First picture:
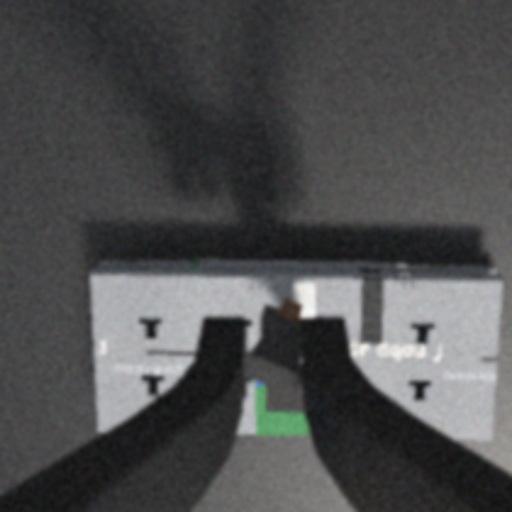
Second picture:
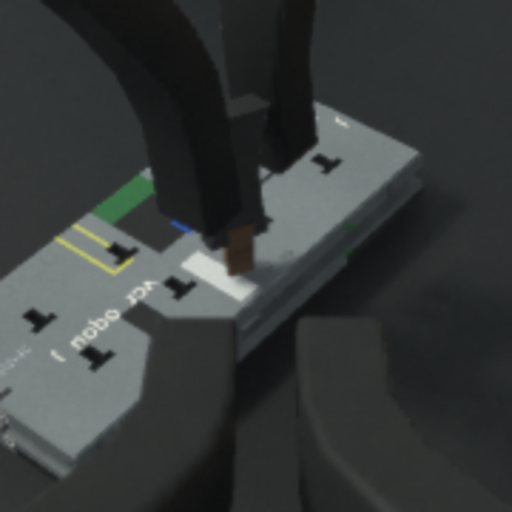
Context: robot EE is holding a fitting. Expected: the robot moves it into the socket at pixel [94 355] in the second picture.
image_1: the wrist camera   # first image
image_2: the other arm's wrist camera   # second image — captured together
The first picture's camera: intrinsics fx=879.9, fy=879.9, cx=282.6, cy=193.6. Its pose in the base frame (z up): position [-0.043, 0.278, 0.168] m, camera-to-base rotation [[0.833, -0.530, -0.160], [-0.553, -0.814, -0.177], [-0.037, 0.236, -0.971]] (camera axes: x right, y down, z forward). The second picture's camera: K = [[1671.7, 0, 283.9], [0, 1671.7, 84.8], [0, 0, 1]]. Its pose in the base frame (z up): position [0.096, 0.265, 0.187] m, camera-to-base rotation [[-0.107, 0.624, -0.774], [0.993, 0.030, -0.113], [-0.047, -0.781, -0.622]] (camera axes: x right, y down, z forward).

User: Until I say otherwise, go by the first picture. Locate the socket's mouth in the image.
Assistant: (422, 333)

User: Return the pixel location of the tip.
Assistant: (290, 309)

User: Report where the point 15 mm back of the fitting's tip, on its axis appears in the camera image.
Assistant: (281, 340)

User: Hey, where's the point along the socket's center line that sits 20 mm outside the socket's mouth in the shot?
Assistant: (436, 379)

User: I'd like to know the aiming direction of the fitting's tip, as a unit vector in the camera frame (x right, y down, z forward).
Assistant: [0.12, -0.23, 0.97]

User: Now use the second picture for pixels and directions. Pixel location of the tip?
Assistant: (235, 266)

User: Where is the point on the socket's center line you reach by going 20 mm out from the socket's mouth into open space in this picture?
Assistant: (76, 255)

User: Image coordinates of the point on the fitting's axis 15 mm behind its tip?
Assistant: (234, 187)

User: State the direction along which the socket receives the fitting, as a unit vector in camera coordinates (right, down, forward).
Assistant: [0.05, 0.78, 0.62]

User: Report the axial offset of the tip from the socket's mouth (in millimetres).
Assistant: 0.8

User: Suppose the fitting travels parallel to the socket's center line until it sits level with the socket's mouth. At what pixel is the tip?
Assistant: (235, 269)

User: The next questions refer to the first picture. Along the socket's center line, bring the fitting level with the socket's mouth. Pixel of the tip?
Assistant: (290, 308)

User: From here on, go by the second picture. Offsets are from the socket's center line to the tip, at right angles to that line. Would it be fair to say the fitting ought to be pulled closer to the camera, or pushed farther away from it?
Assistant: pulled

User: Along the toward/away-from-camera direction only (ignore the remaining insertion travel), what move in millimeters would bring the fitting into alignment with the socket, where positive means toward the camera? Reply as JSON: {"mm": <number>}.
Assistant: {"mm": 13.3}

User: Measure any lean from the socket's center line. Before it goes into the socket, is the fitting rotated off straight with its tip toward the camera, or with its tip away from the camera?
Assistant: It's rotated with its tip toward the camera.

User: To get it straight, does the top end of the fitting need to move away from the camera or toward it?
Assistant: Toward

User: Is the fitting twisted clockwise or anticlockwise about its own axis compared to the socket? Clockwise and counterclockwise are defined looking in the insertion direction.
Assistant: Clockwise

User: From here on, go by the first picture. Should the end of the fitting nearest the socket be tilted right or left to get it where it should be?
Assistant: left

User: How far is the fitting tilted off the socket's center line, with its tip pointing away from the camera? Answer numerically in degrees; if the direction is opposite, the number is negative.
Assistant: 1
